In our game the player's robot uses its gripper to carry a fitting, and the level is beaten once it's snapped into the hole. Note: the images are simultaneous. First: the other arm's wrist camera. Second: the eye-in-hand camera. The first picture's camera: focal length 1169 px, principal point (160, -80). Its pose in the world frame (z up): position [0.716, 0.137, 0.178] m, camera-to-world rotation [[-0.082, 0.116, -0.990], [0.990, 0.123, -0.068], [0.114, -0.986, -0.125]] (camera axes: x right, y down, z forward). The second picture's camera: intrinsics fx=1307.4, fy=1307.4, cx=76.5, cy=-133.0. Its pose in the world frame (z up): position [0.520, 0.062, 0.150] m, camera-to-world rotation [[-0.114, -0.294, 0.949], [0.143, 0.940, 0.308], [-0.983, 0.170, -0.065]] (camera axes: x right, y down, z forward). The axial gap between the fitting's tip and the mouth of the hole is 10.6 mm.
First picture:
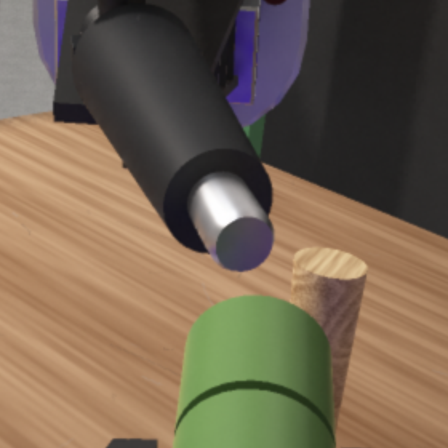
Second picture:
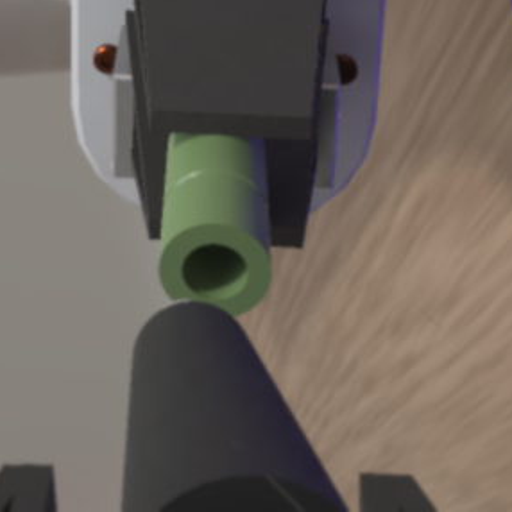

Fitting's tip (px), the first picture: (244, 244)
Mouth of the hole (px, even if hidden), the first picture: (257, 356)
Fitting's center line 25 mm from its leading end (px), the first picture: (175, 130)
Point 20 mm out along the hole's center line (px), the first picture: (263, 209)
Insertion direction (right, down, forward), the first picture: [-0.11, 0.33, -0.94]
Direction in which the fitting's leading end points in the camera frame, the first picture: [0.22, 0.21, -0.95]
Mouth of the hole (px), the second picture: (214, 271)
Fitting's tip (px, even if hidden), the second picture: (184, 328)
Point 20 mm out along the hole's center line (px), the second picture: (212, 415)
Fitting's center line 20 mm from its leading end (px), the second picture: (205, 419)
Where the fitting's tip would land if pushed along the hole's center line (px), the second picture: (188, 258)
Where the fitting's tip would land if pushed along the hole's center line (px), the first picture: (239, 326)

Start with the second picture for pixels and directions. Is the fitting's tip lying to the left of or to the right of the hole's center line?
Left

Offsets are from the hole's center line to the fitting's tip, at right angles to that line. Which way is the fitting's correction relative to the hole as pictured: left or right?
Right

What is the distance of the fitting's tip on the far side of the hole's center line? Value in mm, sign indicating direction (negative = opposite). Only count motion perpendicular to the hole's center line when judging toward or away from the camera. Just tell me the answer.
-1.4

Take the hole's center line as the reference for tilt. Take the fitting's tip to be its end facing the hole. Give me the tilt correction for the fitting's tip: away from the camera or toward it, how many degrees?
Toward the camera, 19.2°

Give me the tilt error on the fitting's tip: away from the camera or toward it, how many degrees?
Away from the camera, 19.2°

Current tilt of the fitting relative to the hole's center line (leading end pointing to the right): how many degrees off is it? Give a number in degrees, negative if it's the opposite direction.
-5.9

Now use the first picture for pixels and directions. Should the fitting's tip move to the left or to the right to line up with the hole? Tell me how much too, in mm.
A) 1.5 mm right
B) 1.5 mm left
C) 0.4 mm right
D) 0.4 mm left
A

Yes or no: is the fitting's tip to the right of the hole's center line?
No
